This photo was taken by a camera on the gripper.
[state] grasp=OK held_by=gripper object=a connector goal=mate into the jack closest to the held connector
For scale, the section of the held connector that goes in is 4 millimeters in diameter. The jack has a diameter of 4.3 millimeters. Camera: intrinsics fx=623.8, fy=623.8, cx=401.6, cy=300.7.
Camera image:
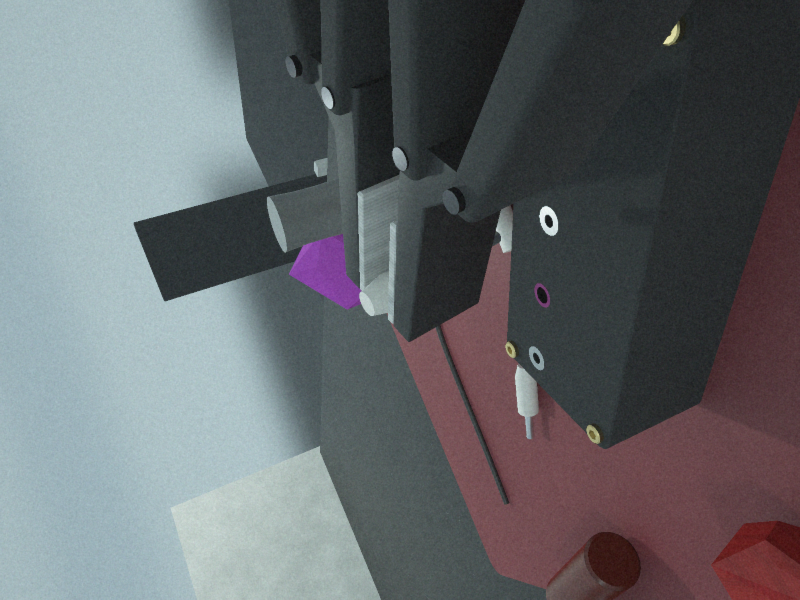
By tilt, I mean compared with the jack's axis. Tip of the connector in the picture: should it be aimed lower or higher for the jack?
lower
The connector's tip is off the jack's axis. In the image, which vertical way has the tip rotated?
Up
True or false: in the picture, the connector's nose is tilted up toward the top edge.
True
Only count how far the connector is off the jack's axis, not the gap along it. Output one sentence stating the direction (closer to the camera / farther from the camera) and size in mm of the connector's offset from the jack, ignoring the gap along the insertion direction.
The connector is 2.9 mm closer to the camera.
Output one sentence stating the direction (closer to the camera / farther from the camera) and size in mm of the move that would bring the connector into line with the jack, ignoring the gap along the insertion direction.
Move it 2.9 mm farther from the camera.
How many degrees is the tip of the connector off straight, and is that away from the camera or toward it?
6.6°, away from the camera
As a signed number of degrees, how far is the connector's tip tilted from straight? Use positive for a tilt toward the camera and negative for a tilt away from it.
-6.6°
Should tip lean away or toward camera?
toward
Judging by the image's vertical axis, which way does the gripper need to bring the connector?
Down
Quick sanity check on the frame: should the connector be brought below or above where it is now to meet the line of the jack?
Below
